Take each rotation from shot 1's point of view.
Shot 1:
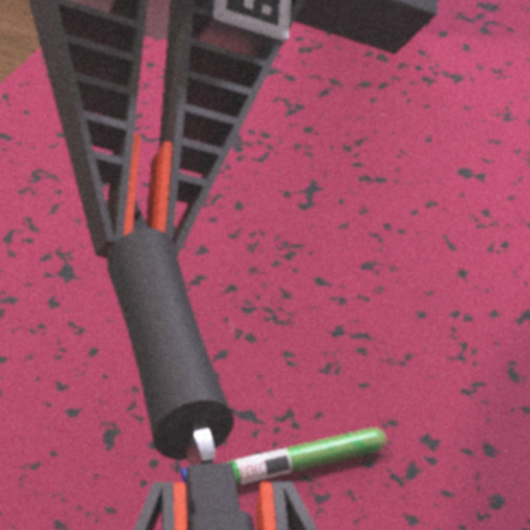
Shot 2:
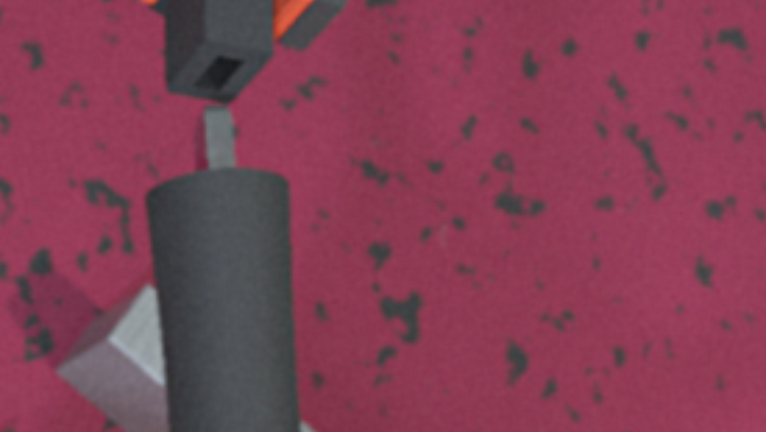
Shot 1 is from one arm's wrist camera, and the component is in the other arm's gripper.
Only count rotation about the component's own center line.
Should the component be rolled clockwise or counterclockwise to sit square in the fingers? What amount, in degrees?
clockwise, 8 degrees
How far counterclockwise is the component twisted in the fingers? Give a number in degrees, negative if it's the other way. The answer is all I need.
8
